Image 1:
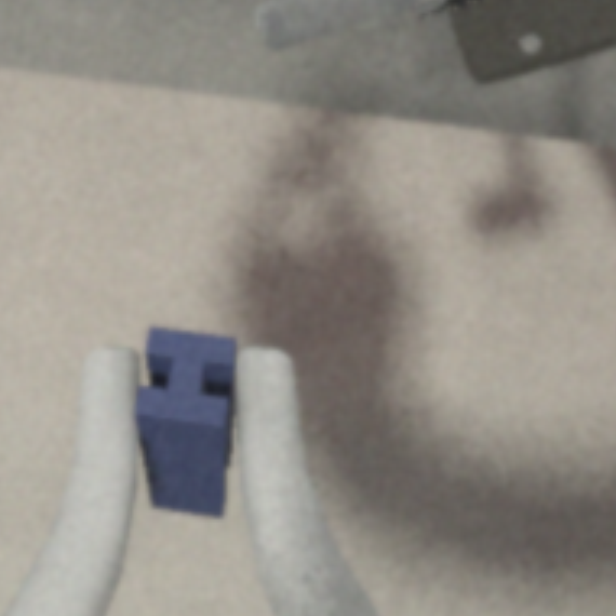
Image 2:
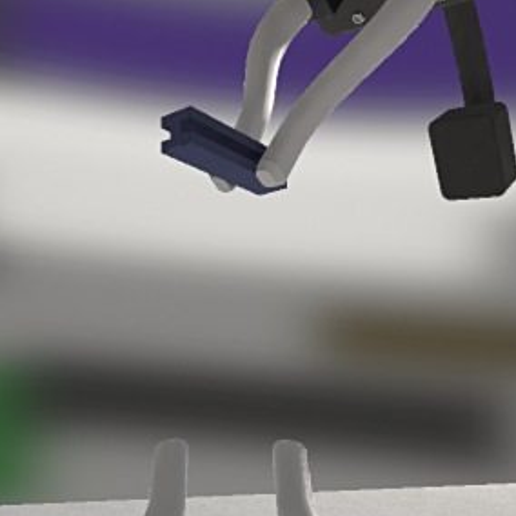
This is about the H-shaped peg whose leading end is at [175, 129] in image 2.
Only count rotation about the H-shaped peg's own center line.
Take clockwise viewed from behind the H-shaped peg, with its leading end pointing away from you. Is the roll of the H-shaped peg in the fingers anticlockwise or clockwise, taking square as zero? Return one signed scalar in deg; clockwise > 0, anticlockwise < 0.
9
